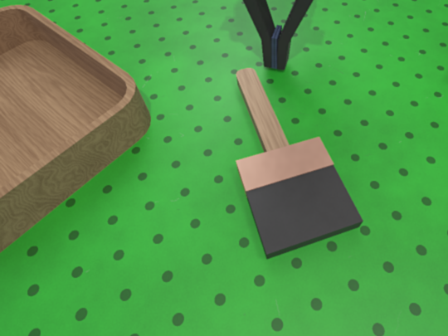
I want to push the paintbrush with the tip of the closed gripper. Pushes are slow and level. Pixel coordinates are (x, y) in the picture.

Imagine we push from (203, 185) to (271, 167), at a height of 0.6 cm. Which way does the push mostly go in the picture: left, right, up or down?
right

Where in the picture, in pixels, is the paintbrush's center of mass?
(282, 163)

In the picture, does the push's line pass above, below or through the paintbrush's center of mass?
Through it

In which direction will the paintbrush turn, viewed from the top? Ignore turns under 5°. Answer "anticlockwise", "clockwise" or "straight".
straight
